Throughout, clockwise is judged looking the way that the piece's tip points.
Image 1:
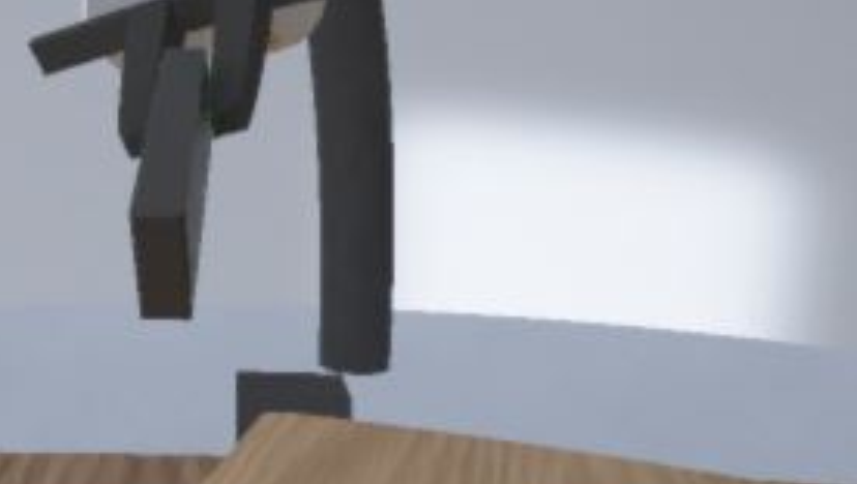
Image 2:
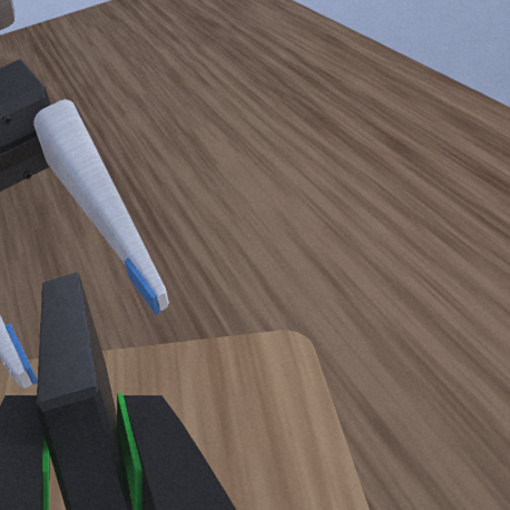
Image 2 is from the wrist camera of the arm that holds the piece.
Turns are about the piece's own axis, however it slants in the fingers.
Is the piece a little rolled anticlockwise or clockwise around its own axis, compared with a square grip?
anticlockwise

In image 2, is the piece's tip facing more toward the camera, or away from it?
away

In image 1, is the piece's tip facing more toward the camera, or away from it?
toward
